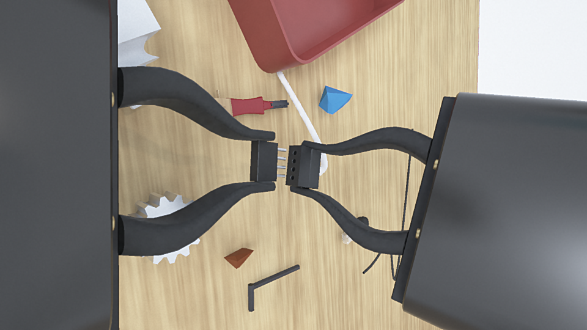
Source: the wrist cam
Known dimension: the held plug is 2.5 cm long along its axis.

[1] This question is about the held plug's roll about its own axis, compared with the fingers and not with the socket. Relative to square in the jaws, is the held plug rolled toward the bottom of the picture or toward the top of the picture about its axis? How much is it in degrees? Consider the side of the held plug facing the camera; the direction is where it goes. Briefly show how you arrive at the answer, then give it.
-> Across its leading end, its midline runs from (284,177) to (285,148)
Square in the fingers, that would run from (284,177) to (285,148)
So it's rolled about 0°
So: 0°
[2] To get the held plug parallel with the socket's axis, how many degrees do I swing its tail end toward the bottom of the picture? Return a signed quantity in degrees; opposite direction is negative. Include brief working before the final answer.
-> Leading end at (284,163)
20 mm back along its center line: (260,161)
If it were straight, that would be at (261,157)
The difference has a component of 3.8 px toward the bottom of the picture
At about 1.88 px/mm, that's 3.8 / 1.88 = 2.0 mm
Its tail end leans asin(2.0 / 20) = 6° that way, so its leading end points toward the top of the picture
So: -6
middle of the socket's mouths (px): (293,165)
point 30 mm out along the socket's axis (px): (259,156)
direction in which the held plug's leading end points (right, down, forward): [0.62, 0.05, 0.78]
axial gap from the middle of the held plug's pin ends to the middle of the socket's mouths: 8.2 mm
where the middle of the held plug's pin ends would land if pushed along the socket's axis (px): (293,165)
